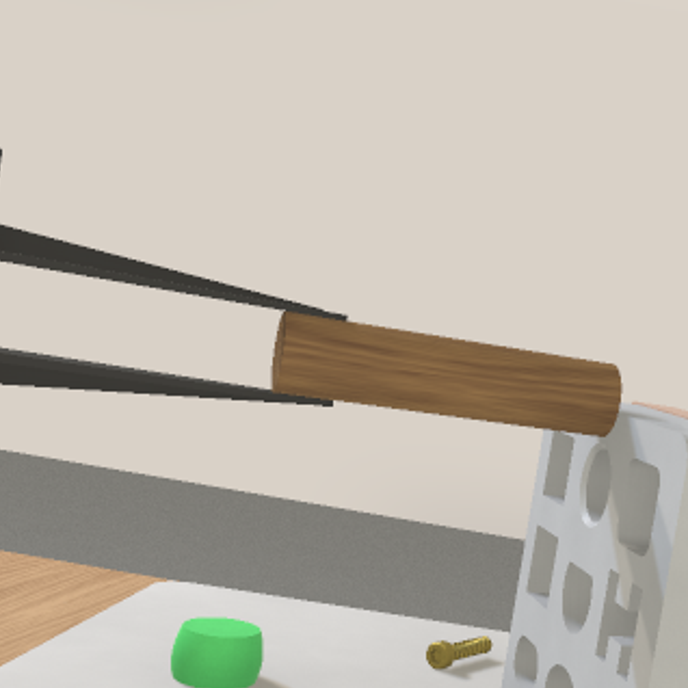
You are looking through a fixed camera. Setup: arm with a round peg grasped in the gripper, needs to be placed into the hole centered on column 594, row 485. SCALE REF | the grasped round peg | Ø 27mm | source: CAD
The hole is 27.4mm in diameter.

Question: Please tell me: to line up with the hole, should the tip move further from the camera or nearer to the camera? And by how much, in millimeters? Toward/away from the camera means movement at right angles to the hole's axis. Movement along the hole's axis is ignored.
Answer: Unclear from this view: somewhere between 5 mm nearer and 5 mm further. I'd look again from closer, or from another side.
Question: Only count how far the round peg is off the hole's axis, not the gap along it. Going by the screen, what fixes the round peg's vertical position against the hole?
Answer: Bring it lower
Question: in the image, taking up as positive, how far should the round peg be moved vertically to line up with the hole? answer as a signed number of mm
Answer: -31 mm
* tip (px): [607, 400]
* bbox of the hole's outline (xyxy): [581, 447, 608, 522]
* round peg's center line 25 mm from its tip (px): [542, 390]
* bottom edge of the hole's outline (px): [589, 522]
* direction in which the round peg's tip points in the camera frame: [0.91, 0.13, 0.40]
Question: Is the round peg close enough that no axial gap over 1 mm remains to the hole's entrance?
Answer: yes
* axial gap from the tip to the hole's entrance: 0 mm
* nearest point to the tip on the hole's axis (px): [594, 485]
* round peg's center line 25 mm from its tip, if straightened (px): [542, 390]
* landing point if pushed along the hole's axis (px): [607, 400]
